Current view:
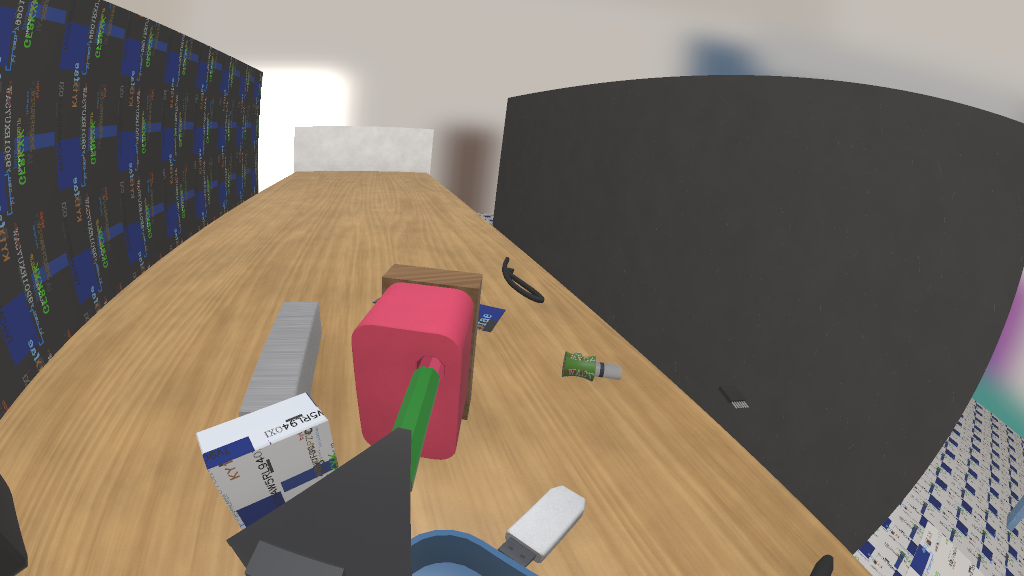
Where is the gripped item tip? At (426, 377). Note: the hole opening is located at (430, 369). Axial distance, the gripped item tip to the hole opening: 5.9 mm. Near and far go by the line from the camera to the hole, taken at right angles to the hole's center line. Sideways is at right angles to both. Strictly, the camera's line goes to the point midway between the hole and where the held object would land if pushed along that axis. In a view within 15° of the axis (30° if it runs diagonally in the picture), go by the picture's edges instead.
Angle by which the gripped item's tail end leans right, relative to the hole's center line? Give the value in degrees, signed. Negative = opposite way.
1
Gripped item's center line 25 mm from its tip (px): (413, 418)
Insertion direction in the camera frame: [0.02, -0.38, 0.92]
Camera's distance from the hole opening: 15.8 cm
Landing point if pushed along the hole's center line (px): (429, 368)
